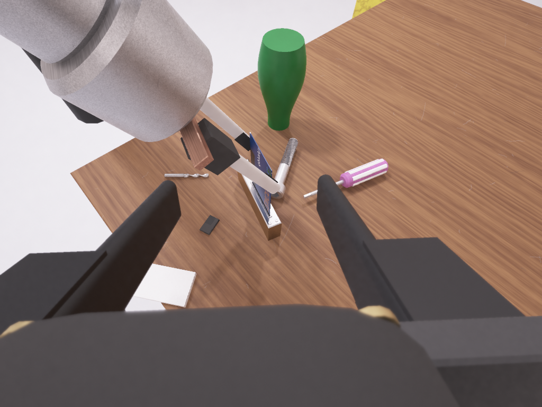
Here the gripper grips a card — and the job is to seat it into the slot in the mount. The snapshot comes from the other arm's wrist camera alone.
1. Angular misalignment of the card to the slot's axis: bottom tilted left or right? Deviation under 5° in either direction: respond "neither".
neither
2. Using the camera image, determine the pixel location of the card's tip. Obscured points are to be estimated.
(260, 196)
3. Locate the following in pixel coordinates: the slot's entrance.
(260, 198)
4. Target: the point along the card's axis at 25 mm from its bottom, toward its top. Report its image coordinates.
(260, 185)
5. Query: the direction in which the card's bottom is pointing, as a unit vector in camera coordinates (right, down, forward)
[-0.03, 0.50, 0.86]
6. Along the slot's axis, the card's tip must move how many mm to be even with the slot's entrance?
3 mm
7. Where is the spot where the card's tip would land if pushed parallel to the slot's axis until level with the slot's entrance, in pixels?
(260, 198)
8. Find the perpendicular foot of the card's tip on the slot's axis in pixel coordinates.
(260, 196)
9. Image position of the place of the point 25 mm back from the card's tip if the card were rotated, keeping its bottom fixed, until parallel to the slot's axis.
(260, 185)
